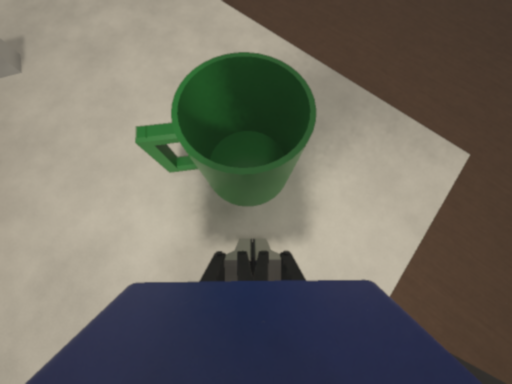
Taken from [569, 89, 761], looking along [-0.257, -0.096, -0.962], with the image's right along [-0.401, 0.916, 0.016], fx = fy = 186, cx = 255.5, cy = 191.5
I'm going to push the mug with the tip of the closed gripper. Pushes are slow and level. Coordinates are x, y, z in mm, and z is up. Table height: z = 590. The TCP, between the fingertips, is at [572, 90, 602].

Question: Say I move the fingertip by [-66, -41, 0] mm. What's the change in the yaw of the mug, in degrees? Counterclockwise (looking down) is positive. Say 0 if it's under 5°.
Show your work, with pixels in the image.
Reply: The push goes from [252, 249] to [241, 162].
In the image, it goes mostly up.
The center of mass is at [239, 149]. Projected to the push's height, it's at [241, 161].
The push's line passes through the center of mass.
Pushing up, through the center of mass, slides it with almost no turn.
Answer: 0
